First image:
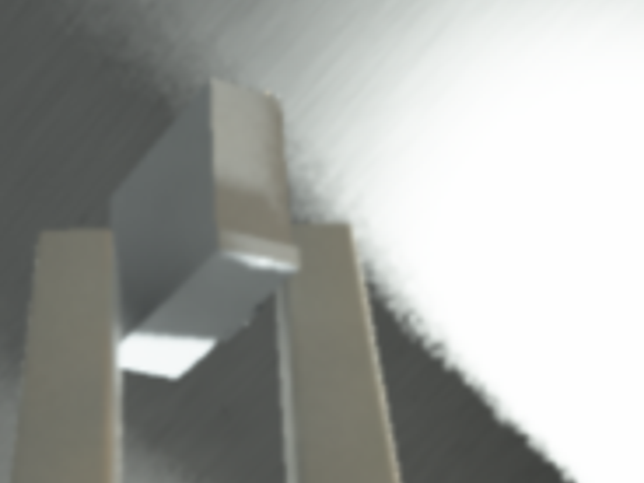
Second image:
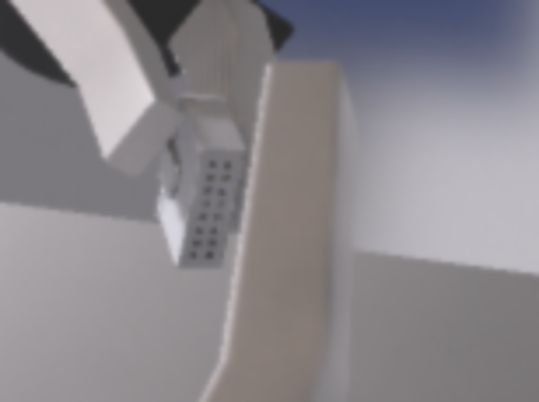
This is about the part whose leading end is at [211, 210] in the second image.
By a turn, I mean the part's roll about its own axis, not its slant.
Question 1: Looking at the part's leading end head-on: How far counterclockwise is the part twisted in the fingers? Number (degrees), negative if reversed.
+28
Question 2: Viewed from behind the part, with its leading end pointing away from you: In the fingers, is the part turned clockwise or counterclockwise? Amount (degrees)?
Clockwise, 28°
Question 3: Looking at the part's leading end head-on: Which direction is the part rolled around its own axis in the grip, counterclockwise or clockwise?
Counterclockwise
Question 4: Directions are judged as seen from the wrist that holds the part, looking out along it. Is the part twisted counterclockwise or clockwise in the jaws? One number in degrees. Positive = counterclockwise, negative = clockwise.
-28
